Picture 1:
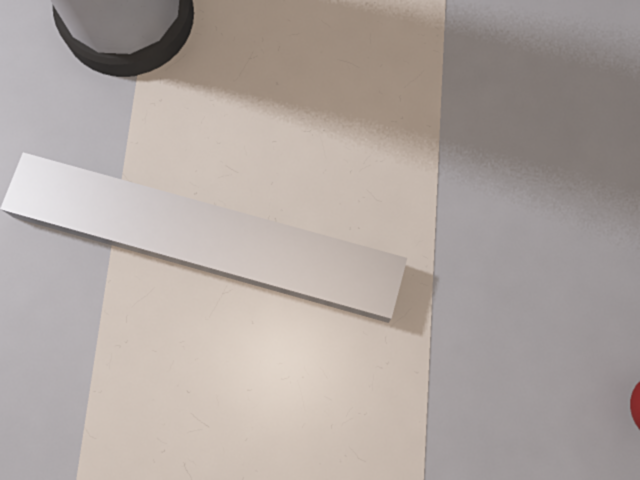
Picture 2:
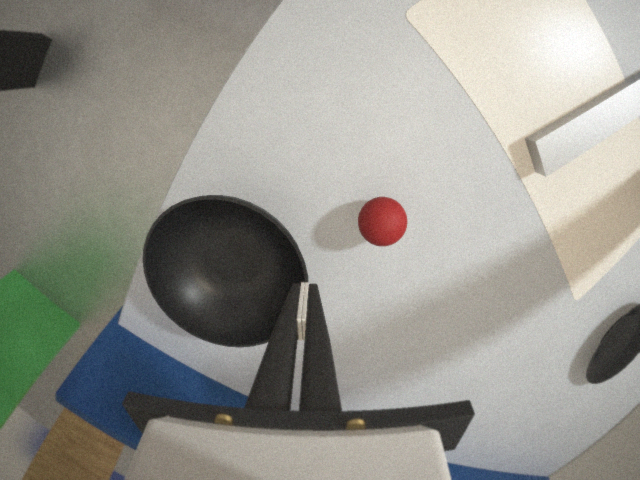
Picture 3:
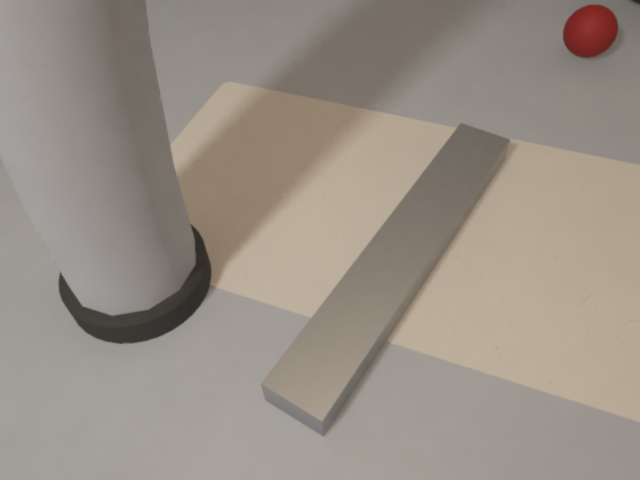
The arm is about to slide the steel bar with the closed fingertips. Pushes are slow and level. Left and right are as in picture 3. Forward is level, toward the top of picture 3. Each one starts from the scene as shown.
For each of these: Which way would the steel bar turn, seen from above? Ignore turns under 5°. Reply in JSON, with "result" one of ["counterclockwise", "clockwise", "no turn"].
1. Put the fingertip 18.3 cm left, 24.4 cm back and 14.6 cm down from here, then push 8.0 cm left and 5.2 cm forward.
{"result": "counterclockwise"}
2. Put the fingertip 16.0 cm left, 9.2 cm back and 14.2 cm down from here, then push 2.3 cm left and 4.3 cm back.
{"result": "no turn"}
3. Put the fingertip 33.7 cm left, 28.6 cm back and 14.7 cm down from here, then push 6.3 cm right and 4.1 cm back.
{"result": "counterclockwise"}
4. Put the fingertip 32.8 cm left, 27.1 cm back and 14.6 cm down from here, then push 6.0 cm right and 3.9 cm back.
{"result": "counterclockwise"}
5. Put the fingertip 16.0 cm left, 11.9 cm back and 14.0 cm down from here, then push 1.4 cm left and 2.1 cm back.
{"result": "no turn"}
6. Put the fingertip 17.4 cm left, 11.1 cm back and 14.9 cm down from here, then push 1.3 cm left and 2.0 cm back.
{"result": "no turn"}
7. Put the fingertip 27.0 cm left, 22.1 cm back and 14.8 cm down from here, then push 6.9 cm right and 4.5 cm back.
{"result": "counterclockwise"}
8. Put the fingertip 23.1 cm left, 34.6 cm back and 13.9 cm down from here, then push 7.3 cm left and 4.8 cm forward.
{"result": "clockwise"}
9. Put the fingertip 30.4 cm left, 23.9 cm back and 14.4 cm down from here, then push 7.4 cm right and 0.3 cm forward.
{"result": "no turn"}
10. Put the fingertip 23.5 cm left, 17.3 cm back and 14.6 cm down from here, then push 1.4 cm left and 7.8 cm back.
{"result": "no turn"}
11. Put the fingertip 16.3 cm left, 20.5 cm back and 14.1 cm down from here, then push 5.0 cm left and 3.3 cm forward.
{"result": "counterclockwise"}
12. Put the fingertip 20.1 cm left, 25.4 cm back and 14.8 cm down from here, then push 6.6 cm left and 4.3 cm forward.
{"result": "counterclockwise"}
